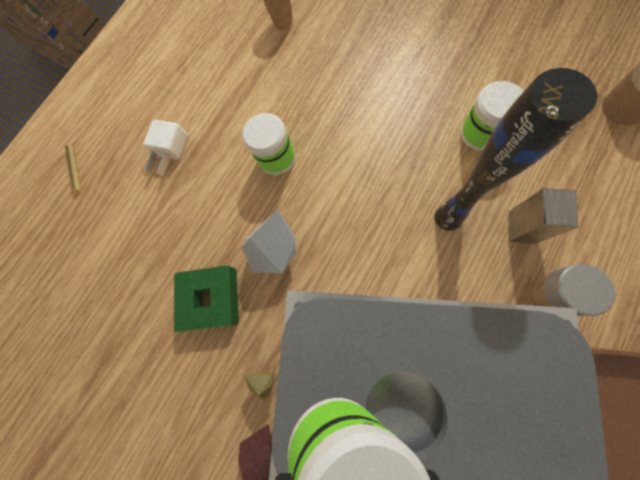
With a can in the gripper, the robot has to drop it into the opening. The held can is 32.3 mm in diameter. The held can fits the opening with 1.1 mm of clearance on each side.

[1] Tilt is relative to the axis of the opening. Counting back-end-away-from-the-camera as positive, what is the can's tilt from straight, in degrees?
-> -2.4 degrees
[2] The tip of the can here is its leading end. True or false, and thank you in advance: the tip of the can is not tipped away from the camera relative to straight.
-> False
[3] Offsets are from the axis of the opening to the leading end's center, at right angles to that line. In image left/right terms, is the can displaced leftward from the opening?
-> Yes
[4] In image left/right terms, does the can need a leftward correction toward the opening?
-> No
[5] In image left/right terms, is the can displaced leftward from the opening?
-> Yes
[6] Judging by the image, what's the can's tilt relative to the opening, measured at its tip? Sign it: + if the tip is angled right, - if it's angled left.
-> -16.8°
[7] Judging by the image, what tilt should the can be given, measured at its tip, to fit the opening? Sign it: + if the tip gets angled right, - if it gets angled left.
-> 16.8°
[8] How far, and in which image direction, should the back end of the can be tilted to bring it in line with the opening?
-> 16.8° to the left
